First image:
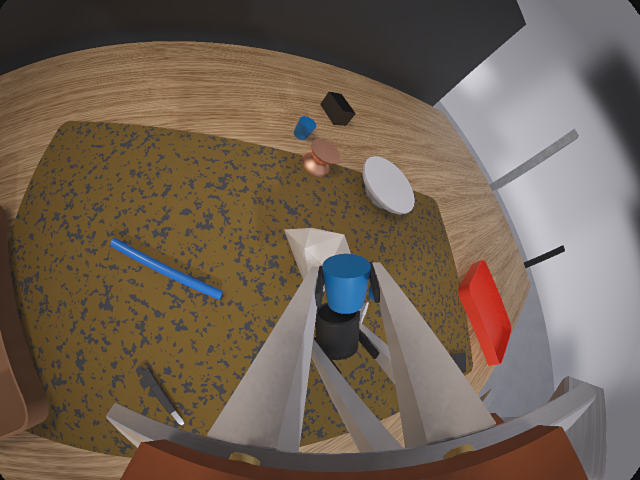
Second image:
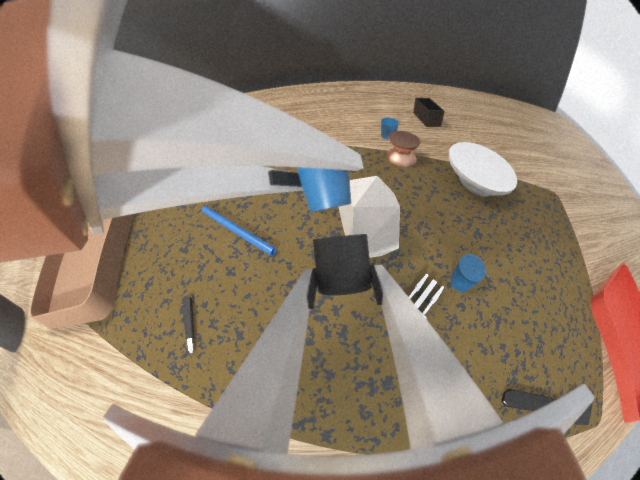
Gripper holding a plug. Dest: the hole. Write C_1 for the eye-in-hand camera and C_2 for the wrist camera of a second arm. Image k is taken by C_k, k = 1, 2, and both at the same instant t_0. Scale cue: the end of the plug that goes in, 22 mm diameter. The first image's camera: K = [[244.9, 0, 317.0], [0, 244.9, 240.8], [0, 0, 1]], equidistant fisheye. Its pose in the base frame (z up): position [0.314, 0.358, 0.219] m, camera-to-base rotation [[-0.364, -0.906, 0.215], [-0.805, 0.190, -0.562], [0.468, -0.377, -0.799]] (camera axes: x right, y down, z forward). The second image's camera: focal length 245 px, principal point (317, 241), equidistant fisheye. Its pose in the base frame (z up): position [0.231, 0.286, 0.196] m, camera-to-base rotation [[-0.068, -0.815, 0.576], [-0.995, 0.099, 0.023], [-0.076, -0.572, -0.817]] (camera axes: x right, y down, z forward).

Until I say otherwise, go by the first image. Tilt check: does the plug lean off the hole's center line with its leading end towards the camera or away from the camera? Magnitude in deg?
away, 9°
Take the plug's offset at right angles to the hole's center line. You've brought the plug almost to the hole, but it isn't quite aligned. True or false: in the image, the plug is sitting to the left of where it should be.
False
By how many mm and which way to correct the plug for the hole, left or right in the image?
5 mm left
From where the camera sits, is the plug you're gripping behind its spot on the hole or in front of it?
In front
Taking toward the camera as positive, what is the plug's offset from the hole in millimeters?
11 mm
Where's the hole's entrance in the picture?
(337, 312)
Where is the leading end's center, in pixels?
(345, 301)
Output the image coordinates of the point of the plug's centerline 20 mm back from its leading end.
(346, 269)
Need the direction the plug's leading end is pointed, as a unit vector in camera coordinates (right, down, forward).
[0.04, 0.91, 0.42]
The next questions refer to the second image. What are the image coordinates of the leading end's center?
(331, 207)
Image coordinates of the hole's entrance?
(340, 236)
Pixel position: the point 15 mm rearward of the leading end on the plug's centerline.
(324, 176)
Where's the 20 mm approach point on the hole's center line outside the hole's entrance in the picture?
(335, 197)
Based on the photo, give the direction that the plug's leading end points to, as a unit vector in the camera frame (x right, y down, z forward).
[0.20, 0.97, 0.11]
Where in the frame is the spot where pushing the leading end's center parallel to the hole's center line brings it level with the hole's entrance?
(334, 236)
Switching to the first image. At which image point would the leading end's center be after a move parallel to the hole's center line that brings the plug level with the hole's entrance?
(345, 322)
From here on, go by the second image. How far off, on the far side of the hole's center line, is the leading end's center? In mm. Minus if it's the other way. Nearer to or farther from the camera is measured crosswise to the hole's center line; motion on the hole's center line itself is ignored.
-11
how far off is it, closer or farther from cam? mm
closer, 11 mm
